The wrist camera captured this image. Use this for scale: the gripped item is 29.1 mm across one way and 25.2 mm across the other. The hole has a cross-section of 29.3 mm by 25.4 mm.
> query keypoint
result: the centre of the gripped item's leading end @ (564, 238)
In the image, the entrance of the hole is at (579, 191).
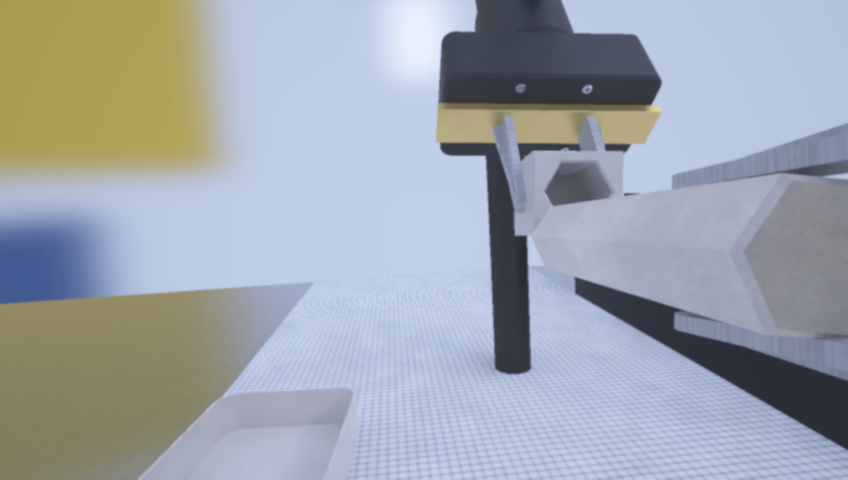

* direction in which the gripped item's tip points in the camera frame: [-0.04, -0.02, 1.00]
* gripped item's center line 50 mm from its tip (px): (621, 243)
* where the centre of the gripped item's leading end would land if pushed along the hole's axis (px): (560, 238)
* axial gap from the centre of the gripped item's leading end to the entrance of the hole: 4.7 mm

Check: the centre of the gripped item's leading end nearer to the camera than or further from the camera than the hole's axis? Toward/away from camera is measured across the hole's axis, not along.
nearer

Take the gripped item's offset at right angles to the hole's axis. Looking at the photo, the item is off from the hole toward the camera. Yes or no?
Yes

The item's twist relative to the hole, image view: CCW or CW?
CW

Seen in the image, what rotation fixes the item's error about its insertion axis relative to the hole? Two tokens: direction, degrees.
anticlockwise 5

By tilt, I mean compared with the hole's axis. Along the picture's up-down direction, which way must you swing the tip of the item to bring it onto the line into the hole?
Downward
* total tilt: 3°
